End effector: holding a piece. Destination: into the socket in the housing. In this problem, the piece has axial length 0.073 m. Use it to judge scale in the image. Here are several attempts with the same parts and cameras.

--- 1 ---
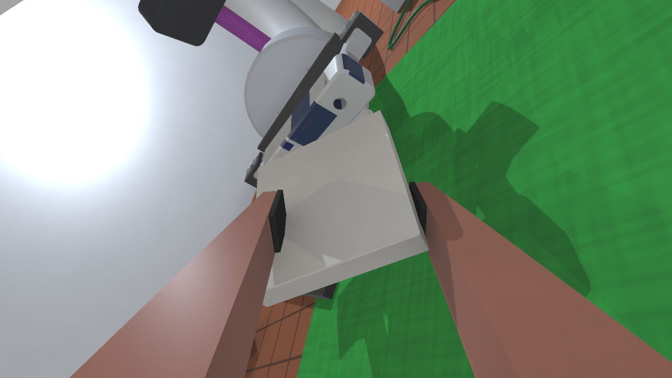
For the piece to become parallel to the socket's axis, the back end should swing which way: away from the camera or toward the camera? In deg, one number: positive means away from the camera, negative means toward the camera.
0
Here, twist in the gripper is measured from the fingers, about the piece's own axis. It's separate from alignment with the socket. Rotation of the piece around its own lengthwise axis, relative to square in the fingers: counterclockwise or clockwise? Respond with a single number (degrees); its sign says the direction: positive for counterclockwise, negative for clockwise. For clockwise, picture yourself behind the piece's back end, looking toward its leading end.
23
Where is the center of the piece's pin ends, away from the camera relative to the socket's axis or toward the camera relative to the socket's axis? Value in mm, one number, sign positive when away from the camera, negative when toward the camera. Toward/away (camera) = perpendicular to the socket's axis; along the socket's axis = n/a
-8
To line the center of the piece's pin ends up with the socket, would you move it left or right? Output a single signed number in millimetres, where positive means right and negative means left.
-4
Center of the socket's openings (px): (311, 138)

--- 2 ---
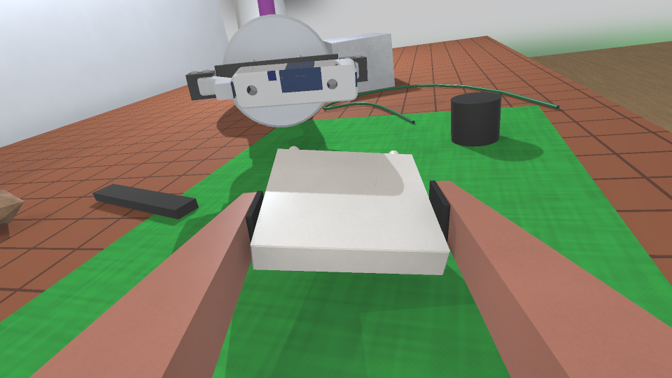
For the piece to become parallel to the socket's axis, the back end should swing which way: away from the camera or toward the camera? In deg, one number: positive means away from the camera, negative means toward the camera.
0
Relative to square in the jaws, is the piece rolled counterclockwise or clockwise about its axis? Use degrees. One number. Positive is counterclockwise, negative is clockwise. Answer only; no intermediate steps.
-7
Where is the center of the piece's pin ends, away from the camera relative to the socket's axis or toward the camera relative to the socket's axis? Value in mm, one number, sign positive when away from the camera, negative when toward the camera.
10
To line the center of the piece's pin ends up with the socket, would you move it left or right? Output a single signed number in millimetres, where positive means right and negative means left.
-31
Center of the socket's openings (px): (292, 87)

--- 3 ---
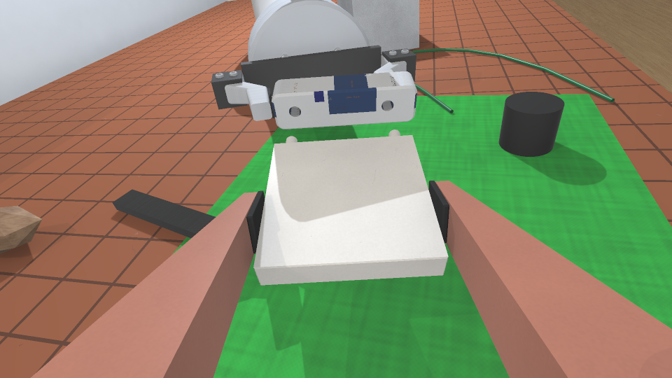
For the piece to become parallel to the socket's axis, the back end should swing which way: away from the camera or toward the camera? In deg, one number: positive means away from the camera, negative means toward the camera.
0
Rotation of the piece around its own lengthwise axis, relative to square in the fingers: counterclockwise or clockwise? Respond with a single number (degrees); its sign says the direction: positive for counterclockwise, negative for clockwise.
0
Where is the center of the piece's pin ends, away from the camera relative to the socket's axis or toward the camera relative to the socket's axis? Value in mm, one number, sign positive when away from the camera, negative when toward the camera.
0
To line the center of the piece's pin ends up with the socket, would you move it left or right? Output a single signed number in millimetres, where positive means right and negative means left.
0
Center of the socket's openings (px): (341, 108)

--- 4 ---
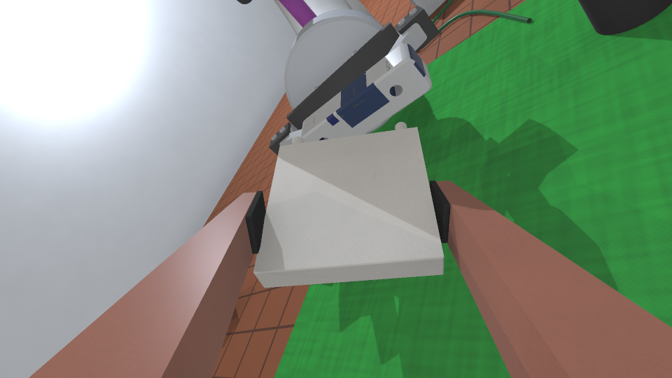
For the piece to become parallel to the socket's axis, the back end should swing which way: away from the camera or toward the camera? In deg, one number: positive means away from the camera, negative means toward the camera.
0
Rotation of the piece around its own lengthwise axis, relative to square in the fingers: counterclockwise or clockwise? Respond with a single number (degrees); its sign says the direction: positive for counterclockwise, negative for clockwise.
8
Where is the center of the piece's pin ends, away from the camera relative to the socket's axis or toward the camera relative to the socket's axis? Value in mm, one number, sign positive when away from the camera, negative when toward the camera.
-6
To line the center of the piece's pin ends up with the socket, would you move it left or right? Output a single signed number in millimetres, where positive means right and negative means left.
5
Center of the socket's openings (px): (357, 118)

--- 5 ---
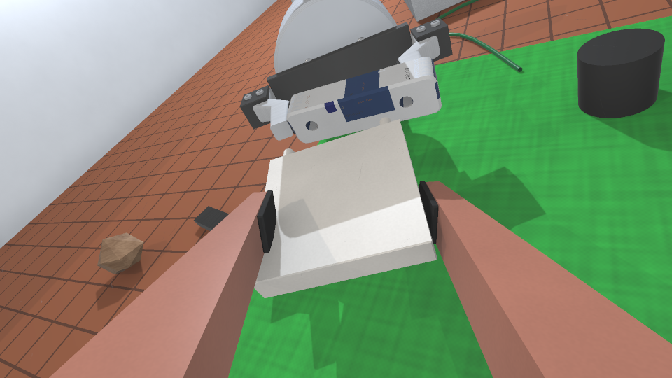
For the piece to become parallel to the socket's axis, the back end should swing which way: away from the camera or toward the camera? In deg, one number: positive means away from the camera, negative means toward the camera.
7
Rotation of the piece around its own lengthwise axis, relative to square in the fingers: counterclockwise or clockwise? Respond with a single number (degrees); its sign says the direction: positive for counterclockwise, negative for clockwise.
17
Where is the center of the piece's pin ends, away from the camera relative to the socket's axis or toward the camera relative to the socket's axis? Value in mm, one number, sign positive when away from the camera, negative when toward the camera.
4
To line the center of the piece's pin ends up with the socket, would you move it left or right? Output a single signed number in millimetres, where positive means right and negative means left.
9
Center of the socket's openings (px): (356, 114)

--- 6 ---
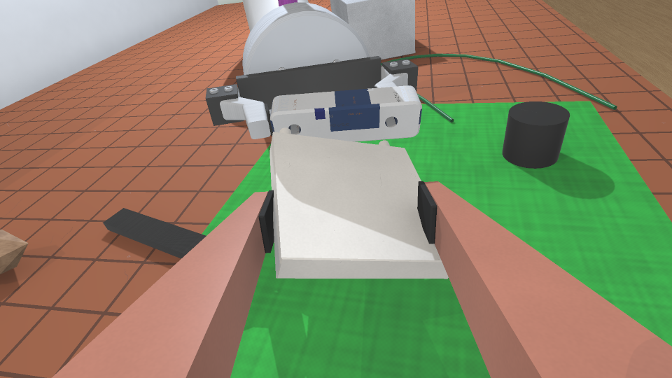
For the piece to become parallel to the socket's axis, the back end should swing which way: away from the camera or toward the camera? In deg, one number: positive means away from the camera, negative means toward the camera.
0
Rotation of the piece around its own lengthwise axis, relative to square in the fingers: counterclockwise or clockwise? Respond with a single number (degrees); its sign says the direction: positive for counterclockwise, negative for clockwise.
-18
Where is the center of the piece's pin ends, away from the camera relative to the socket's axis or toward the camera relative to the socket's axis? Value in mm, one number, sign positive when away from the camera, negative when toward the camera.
-2
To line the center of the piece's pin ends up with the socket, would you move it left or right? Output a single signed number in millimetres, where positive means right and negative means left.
4
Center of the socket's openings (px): (343, 125)

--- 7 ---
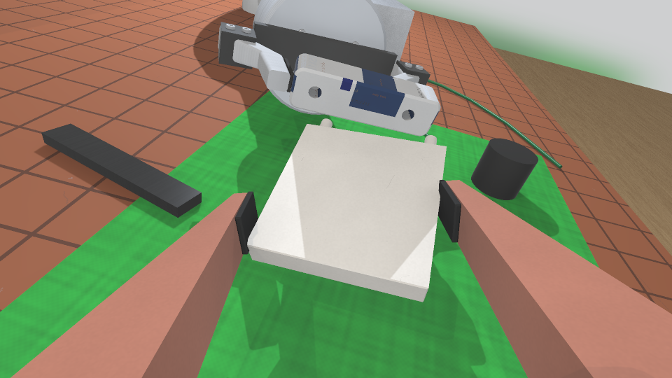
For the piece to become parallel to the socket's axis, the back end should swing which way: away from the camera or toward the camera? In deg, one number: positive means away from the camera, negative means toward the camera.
-3
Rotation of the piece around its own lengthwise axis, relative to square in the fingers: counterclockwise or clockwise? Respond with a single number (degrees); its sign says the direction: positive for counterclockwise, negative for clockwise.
-2
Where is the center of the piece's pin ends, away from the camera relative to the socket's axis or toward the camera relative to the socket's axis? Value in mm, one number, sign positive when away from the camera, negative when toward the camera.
3
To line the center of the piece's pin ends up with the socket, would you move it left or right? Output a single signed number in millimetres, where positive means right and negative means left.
-5
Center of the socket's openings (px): (362, 104)
